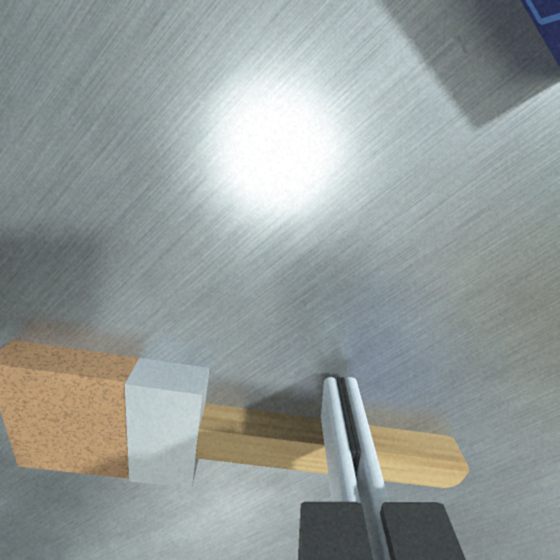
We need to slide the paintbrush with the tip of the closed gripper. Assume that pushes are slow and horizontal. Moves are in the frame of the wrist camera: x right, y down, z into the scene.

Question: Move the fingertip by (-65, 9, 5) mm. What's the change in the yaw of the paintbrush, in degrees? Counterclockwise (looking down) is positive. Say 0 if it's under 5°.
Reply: 0
